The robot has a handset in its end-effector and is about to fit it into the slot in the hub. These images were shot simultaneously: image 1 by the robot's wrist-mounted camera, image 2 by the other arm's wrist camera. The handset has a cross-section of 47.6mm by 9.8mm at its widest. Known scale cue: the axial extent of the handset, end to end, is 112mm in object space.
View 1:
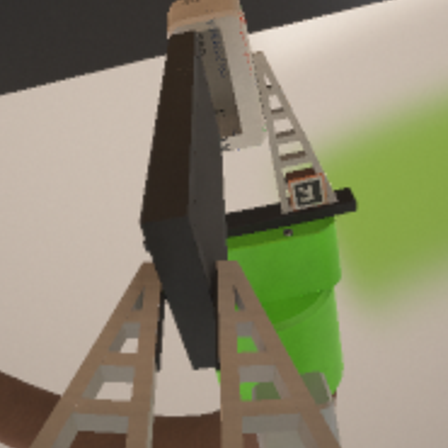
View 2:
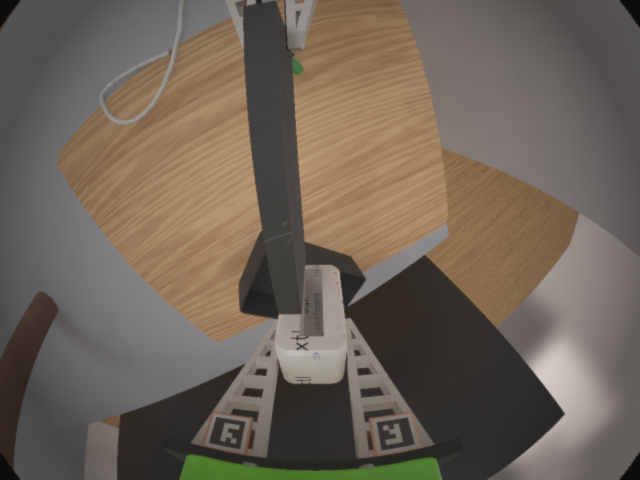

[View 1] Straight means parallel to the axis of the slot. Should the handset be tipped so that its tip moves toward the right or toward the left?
Its tip should move toward the left.

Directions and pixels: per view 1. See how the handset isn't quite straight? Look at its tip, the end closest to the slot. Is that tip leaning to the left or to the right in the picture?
Right

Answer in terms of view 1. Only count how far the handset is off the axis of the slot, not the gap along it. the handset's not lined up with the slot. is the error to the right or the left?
to the left

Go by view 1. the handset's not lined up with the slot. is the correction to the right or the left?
to the right

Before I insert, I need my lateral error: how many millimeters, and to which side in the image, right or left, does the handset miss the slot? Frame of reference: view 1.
9.1 mm, left

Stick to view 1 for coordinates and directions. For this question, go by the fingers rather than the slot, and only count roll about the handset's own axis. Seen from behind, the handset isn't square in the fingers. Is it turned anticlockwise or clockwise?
anticlockwise

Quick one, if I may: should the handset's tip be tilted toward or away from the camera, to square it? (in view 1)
Toward

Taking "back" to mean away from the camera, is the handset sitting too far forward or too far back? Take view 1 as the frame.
too far forward

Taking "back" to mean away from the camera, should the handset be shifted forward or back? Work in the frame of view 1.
back
